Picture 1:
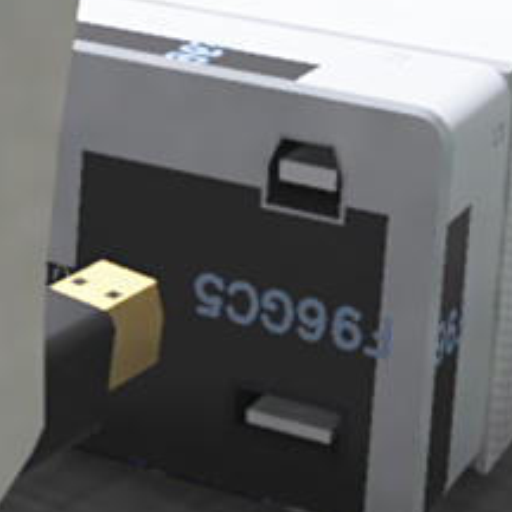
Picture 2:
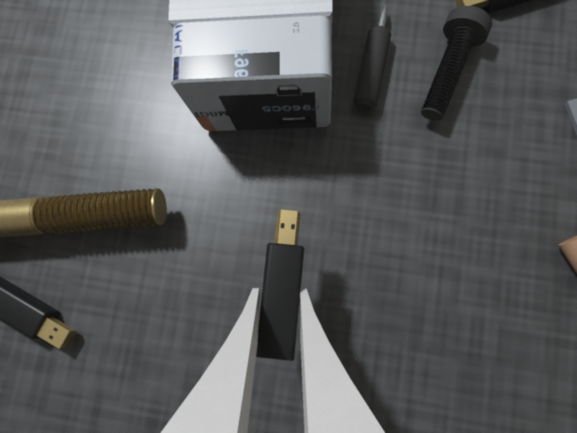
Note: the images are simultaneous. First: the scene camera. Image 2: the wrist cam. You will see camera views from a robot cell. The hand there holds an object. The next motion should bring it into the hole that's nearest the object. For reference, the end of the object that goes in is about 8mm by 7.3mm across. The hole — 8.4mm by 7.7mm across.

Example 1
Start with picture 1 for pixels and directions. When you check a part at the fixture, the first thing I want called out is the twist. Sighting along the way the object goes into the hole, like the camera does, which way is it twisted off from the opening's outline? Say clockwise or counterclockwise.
clockwise
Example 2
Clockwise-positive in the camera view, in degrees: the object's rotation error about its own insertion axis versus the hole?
5°
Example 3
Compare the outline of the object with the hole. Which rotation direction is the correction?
Counterclockwise
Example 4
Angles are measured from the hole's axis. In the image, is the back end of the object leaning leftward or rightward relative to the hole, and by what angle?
Leftward, 6°
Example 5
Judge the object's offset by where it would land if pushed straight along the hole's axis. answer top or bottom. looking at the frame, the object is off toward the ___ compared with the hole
bottom
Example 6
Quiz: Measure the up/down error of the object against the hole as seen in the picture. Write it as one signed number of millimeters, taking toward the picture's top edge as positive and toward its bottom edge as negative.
-0.6 mm
